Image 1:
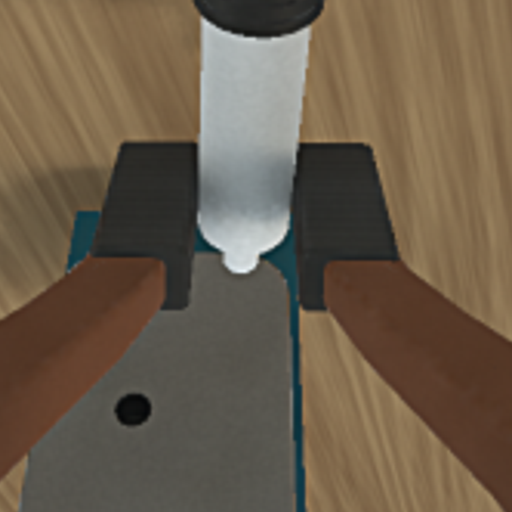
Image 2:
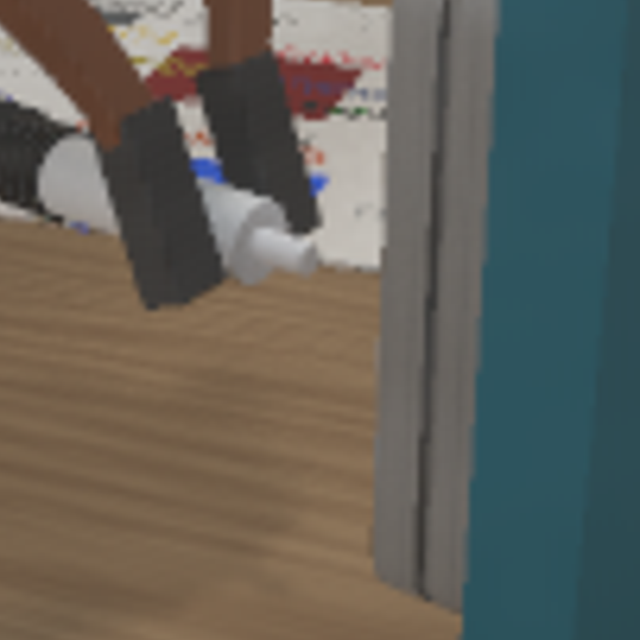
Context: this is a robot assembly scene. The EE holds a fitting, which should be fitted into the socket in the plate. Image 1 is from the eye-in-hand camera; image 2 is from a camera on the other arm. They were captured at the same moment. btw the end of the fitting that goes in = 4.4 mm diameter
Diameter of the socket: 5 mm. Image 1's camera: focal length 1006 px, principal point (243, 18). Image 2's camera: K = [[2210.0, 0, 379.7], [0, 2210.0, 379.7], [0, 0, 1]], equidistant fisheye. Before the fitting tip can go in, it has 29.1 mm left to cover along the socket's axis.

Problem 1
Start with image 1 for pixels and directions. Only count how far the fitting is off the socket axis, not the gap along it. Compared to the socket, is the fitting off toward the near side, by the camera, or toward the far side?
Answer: Toward the far side, 1.9 mm.

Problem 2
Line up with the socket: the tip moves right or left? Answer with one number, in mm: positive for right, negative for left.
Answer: -15.1

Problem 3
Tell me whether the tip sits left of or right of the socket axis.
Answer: right

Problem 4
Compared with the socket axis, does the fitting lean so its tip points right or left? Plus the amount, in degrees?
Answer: left, 2 deg

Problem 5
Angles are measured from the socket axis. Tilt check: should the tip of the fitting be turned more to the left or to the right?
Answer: right
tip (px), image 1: (240, 259)
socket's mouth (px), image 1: (133, 409)
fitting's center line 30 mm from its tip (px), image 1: (252, 80)
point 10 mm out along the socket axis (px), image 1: (128, 368)
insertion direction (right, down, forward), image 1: [-0.01, 0.78, 0.63]
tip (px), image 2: (309, 260)
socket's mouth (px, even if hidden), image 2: (443, 350)
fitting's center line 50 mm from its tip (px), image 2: (20, 158)
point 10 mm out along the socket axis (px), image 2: (369, 324)
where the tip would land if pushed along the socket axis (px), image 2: (510, 327)
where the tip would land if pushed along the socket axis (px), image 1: (239, 388)

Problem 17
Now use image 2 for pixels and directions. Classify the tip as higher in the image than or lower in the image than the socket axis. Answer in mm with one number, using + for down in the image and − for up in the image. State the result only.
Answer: -4.9

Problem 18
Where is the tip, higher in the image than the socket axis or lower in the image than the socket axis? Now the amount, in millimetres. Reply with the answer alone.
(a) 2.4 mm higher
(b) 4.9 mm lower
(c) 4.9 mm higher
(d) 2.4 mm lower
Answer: c

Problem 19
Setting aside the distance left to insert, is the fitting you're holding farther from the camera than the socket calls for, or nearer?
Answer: Farther

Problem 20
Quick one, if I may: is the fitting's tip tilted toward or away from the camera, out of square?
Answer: Toward

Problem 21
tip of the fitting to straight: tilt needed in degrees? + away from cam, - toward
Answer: +2°
